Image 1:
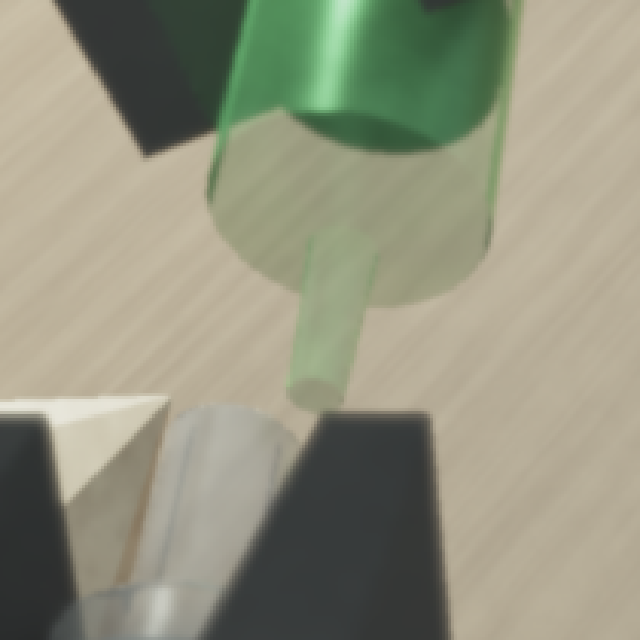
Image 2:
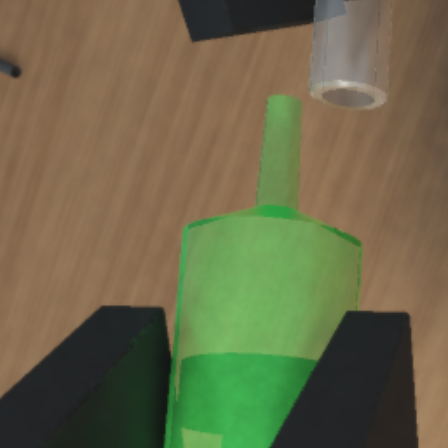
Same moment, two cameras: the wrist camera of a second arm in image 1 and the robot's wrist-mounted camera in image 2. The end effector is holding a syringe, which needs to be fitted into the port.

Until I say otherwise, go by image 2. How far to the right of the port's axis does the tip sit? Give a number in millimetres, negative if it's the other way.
-6.1
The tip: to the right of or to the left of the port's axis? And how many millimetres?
6.1 mm left
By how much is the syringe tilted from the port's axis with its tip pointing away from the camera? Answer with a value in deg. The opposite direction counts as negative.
0.0
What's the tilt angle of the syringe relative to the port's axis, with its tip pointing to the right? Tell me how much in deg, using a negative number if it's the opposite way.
0.0
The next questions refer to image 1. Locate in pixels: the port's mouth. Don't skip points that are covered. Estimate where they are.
[235, 441]
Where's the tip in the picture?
[315, 396]
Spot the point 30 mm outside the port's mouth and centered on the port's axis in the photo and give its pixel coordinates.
[312, 85]
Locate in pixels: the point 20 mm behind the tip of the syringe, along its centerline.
[362, 149]
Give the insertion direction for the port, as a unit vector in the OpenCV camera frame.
[0.00, 0.80, -0.61]
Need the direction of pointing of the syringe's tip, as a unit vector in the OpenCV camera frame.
[0.00, 0.80, -0.61]
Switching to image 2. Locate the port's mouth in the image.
[348, 98]
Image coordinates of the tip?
[284, 100]
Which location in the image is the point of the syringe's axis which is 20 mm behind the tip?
[270, 294]
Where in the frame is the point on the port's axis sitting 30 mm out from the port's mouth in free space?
[328, 391]
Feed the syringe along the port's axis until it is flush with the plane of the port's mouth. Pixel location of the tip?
[285, 95]
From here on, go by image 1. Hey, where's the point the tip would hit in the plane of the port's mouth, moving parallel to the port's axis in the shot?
[313, 403]
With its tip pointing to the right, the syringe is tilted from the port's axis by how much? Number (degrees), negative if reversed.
0.0
